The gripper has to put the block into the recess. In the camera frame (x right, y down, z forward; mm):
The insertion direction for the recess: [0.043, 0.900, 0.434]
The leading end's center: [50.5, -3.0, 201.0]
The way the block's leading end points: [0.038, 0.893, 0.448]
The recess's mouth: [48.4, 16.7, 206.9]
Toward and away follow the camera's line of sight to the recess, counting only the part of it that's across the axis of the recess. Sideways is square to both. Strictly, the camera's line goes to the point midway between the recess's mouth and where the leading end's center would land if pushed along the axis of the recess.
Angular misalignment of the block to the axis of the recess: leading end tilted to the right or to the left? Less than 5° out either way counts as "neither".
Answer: neither
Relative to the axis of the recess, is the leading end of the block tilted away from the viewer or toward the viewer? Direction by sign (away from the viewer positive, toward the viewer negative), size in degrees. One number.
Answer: 0.8
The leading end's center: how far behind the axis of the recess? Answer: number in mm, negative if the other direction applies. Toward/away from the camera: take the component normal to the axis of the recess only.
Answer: 3.8
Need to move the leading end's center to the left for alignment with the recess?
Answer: Yes
